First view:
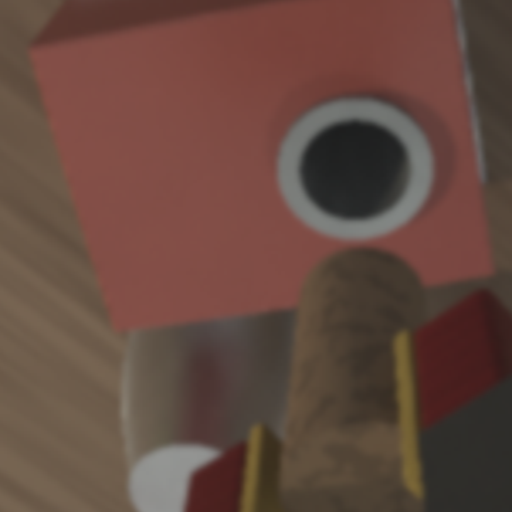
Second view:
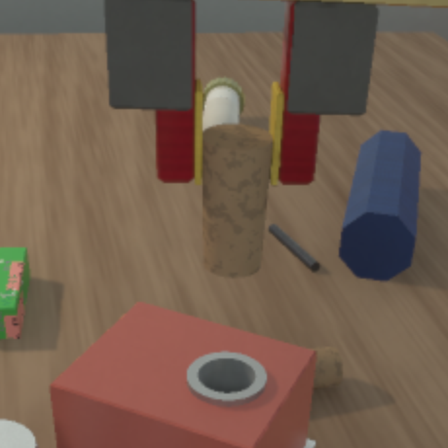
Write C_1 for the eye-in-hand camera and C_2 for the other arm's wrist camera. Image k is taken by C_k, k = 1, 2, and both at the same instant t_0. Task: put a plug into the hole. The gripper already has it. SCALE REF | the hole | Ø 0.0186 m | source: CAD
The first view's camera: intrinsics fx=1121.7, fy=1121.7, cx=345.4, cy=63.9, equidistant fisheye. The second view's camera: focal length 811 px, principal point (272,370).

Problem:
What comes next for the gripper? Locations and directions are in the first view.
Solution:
It's lined up and straight, so guide it straight in.

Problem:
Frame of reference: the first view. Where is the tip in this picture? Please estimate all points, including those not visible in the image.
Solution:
(362,301)

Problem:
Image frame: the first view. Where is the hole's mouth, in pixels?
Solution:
(355,171)

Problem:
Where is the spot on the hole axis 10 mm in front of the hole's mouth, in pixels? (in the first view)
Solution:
(356,198)

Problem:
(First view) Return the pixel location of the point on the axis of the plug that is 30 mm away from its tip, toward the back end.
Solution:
(368,444)

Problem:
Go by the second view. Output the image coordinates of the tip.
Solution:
(232,263)

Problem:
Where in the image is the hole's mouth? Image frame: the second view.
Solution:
(226,375)

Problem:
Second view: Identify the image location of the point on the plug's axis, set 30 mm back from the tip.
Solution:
(236,164)

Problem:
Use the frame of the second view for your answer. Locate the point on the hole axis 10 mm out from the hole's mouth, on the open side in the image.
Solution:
(227,349)

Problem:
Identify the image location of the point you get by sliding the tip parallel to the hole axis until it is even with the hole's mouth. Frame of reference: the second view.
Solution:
(227,375)

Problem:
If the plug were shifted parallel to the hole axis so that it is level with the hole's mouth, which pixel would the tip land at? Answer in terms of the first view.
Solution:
(357,170)
